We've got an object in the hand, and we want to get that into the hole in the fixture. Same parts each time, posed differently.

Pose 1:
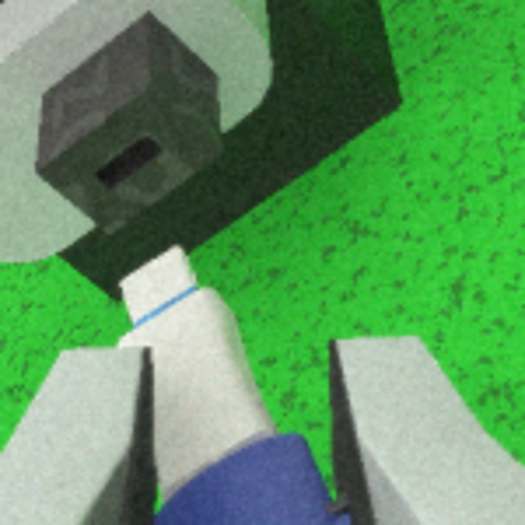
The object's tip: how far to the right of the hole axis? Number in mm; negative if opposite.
2
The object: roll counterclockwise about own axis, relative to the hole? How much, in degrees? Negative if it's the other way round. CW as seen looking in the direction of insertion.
-12
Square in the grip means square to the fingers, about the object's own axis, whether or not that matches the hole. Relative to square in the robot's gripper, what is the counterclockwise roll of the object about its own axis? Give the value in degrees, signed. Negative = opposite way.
28
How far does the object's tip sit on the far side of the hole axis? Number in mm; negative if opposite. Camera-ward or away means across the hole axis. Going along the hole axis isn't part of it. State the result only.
0
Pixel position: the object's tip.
(153, 269)
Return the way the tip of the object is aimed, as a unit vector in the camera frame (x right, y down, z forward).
[-0.20, -0.45, 0.87]

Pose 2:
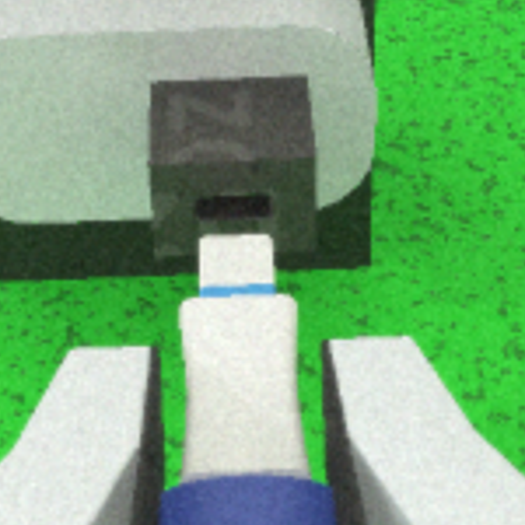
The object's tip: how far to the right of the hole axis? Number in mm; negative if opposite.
0
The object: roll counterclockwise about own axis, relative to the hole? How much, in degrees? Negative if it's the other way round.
0
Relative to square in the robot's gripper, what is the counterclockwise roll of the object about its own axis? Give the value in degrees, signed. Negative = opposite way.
0
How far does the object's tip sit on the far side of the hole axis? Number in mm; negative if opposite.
0
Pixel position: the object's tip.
(235, 243)
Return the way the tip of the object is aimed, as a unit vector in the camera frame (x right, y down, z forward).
[0.00, -0.57, 0.82]

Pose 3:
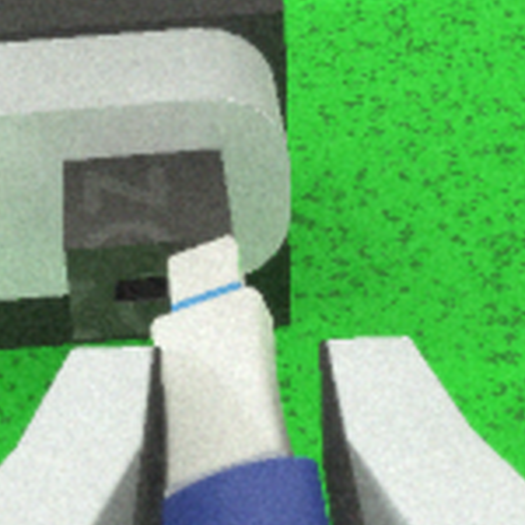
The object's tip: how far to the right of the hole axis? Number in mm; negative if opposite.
5
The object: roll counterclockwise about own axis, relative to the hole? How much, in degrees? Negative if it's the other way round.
18
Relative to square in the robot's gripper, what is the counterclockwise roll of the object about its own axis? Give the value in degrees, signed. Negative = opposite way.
19
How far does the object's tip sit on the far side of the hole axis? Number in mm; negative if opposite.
-4
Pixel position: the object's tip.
(202, 253)
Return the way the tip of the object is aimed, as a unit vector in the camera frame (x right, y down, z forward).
[-0.07, -0.52, 0.85]

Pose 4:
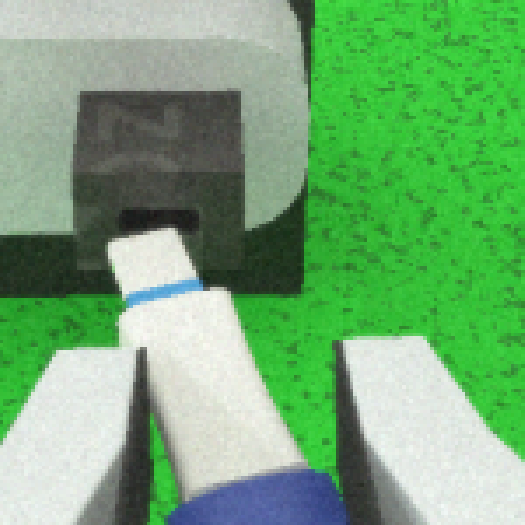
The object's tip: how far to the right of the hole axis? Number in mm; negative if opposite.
-1
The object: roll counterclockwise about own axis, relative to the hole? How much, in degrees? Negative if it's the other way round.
2
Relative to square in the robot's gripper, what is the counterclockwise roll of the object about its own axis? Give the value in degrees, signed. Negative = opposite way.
-1
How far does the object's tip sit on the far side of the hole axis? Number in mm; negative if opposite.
1
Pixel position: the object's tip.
(142, 241)
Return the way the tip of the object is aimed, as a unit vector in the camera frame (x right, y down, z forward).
[-0.28, -0.58, 0.76]
